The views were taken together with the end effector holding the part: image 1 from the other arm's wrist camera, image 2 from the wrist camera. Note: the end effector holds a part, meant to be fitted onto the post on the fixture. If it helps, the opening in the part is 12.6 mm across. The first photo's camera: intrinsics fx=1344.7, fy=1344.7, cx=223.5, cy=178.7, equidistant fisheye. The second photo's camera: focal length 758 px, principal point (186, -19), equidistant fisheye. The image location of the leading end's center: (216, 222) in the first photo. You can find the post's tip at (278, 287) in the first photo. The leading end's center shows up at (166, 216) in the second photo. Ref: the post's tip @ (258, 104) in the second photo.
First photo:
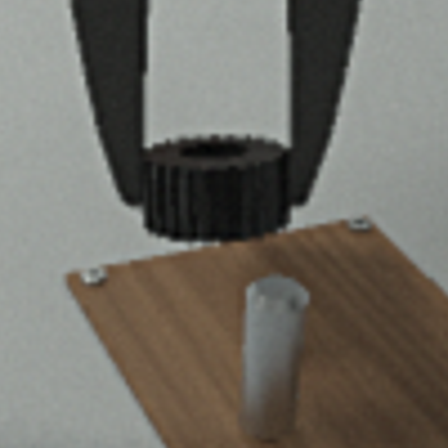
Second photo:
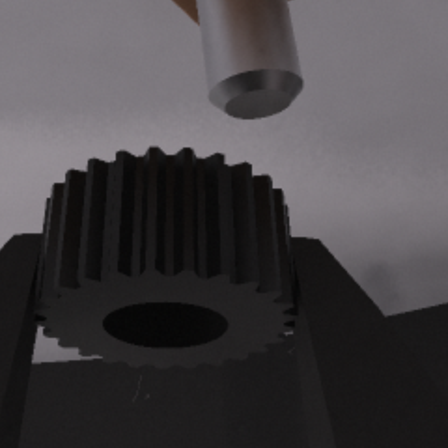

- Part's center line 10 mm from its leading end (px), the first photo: (214, 168)
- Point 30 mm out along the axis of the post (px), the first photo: (289, 142)
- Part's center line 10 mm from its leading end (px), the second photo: (165, 298)
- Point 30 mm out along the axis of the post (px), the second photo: (295, 358)
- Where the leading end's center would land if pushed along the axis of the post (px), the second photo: (157, 112)
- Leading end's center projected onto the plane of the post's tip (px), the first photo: (213, 282)
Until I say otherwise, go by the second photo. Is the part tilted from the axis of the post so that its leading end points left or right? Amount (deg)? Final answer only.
Right, 4°
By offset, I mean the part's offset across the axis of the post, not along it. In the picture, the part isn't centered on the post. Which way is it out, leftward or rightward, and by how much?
Leftward, 11.8 mm
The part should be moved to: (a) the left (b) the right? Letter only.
b
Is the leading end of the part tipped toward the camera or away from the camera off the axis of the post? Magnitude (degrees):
Away, 14°
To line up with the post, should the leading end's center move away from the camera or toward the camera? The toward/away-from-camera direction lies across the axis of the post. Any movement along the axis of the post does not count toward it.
Away
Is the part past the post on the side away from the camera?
No
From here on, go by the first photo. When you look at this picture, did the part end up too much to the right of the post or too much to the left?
left
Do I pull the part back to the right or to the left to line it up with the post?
right
